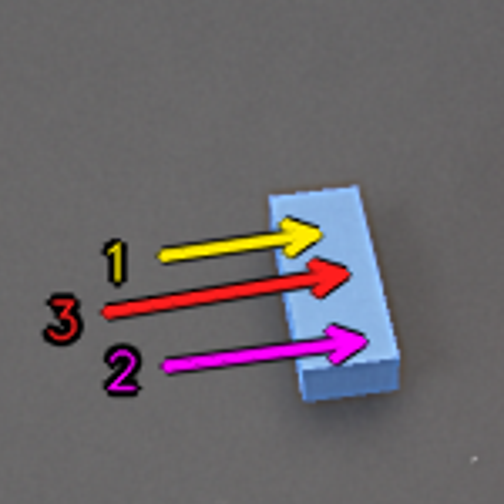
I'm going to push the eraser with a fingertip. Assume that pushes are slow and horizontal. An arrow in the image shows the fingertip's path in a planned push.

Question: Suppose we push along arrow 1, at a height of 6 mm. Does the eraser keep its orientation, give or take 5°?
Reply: No.
